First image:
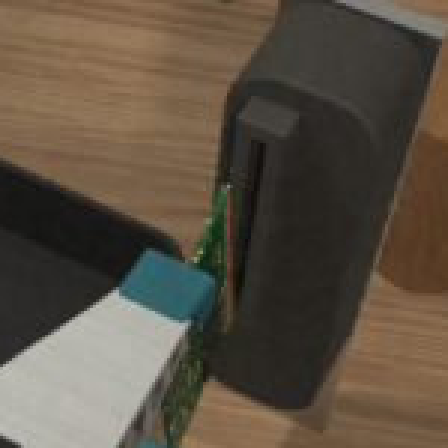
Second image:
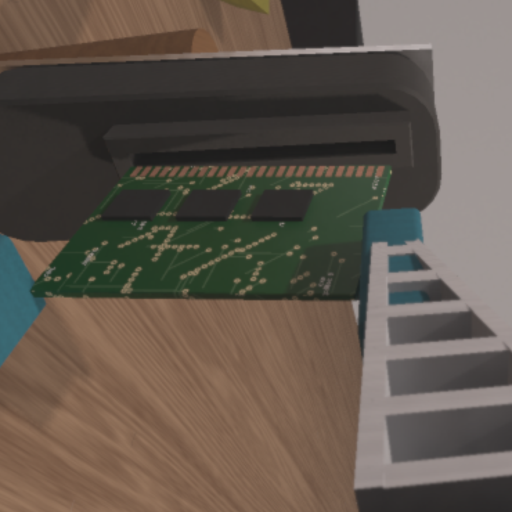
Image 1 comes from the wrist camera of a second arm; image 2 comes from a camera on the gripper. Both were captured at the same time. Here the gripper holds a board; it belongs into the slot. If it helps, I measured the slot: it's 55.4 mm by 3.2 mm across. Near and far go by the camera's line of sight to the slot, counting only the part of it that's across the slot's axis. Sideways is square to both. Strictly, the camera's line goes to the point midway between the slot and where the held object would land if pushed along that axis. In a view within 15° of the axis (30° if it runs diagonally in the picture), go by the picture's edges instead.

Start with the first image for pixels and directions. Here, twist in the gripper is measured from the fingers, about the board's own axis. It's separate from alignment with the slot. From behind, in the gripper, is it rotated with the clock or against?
against
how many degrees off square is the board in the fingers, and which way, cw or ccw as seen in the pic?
3° ccw
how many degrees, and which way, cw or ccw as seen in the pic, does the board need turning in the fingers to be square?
3° cw
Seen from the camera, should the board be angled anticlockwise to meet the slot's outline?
No
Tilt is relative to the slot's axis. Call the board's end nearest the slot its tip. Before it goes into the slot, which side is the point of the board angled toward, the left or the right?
It's angled toward the left.
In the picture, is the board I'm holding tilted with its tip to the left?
Yes
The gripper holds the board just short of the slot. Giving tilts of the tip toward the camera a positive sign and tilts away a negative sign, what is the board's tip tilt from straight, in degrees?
+8°
